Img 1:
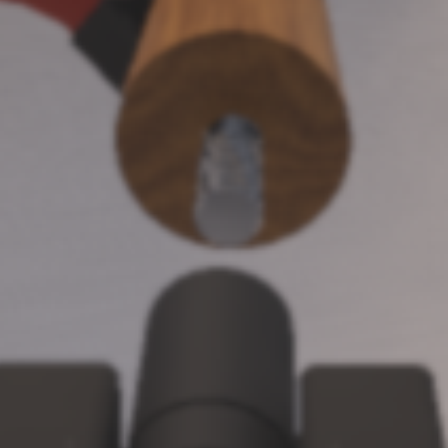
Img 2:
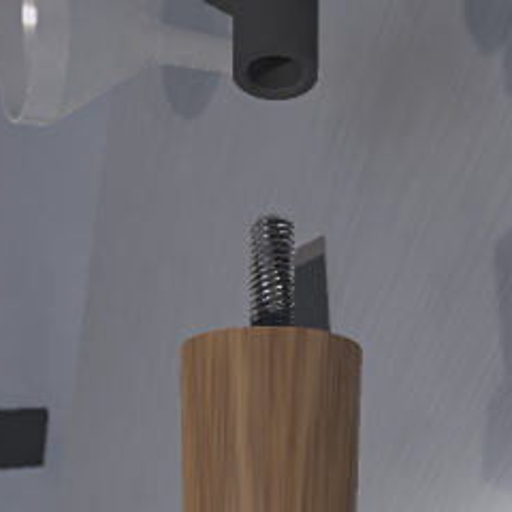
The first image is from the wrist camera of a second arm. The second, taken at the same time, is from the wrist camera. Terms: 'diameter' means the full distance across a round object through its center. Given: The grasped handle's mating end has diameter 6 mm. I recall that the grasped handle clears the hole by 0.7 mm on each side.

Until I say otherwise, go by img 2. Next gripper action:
It's lined up and straight, so slide it straight in.
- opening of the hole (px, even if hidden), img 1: [219, 333]
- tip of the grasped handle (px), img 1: [228, 218]
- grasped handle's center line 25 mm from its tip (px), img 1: [235, 112]
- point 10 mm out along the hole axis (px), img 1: [224, 271]
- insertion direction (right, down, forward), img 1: [-0.02, 0.34, -0.94]
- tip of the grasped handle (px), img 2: [272, 223]
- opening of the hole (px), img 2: [275, 75]
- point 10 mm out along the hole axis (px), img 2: [274, 149]
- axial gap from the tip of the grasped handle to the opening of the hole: 20 mm
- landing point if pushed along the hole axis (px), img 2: [275, 75]
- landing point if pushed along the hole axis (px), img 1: [219, 333]
